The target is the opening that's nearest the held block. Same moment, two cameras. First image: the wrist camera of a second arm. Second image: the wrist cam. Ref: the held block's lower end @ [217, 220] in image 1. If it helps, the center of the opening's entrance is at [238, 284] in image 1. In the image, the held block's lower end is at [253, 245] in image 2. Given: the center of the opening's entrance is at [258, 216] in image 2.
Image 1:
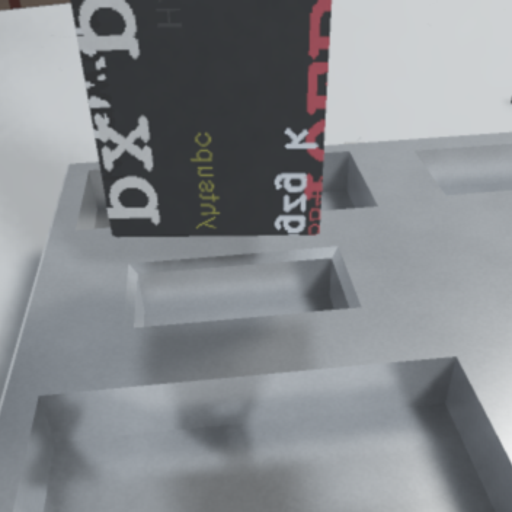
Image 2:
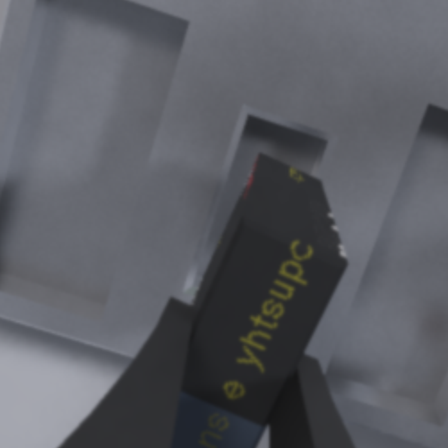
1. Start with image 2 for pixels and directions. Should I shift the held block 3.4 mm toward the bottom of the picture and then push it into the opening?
Not yet. That move goes the wrong way. Roll the held block 6.2° counterclockwise, as seen from its back end. Move the held block 3.4 mm toward the top of the picture. Then slide it straight in.
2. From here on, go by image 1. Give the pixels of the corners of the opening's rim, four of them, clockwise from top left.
[136, 267], [332, 251], [351, 302], [132, 322]
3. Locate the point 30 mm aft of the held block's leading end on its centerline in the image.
[209, 75]
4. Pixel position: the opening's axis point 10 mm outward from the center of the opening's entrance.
[236, 247]
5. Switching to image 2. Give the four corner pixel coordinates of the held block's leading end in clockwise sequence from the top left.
[261, 156], [316, 181], [245, 329], [192, 306]
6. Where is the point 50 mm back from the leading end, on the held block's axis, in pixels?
[243, 303]
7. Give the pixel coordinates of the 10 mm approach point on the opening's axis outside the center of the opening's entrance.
[258, 225]
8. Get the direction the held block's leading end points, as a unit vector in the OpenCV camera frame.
[0.03, -0.24, 0.97]
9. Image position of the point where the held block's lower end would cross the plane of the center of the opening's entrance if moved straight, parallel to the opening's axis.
[253, 229]
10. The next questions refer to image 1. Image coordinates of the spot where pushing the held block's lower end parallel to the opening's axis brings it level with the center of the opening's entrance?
[223, 285]
